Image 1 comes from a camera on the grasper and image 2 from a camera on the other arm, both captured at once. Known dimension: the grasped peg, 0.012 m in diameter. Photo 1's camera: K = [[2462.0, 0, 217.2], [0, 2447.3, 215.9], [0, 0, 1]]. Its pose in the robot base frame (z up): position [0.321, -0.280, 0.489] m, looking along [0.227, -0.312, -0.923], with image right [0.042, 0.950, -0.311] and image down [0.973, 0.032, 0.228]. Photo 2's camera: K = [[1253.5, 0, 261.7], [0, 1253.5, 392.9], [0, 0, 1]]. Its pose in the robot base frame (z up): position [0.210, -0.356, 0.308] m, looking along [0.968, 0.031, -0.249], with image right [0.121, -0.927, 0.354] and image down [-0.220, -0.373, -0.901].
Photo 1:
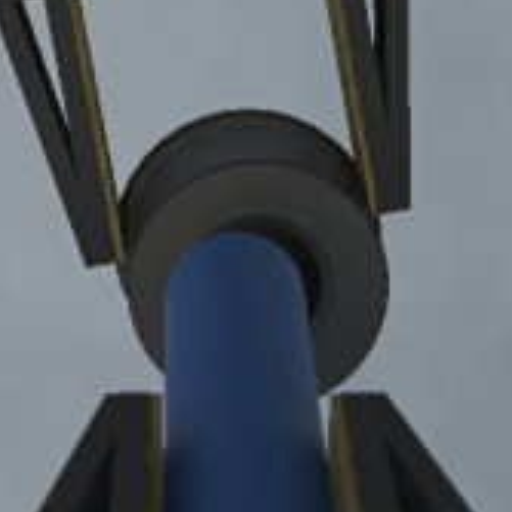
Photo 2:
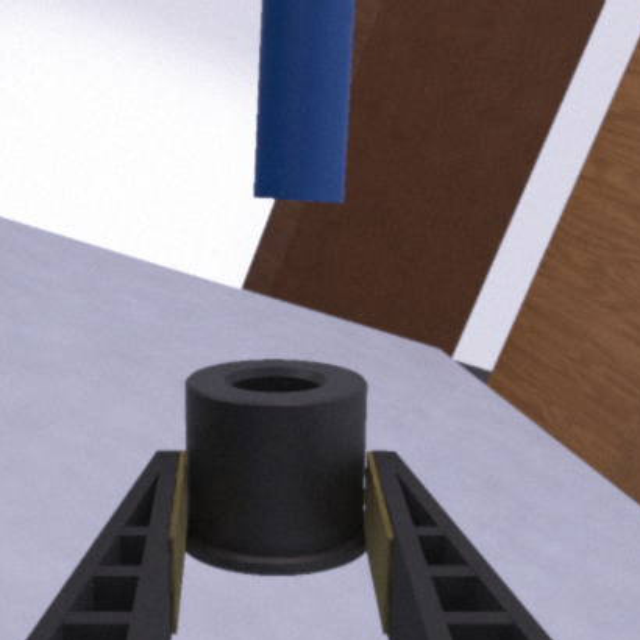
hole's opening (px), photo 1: (258, 288)
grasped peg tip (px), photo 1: (235, 297)
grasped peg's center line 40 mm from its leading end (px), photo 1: (246, 481)
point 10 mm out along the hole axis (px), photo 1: (264, 312)
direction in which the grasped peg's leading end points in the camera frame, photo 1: [-0.01, -0.30, 0.95]
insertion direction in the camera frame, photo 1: [-0.04, -0.19, 0.98]
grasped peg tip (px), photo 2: (297, 200)
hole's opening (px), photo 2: (276, 379)
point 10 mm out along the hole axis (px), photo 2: (276, 310)
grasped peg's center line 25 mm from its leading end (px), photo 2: (307, 5)
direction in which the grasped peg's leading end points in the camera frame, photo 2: [-0.05, 0.99, 0.15]
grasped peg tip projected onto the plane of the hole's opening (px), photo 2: (295, 389)
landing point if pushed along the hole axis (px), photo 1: (223, 237)
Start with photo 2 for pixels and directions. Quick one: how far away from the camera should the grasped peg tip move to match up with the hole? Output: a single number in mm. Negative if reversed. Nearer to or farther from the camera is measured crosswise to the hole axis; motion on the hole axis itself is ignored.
5.6
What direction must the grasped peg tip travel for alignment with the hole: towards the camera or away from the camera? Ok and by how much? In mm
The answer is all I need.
away, 5.6 mm
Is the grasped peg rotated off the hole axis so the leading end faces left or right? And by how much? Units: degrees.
left, 2°
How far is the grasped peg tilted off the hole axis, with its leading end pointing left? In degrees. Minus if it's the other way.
2
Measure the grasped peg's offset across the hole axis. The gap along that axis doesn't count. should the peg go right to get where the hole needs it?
no
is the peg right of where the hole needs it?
yes
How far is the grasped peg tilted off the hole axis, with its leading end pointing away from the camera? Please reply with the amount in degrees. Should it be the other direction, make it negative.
-6
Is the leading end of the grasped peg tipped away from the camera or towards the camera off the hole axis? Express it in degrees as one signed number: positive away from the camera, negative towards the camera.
-6
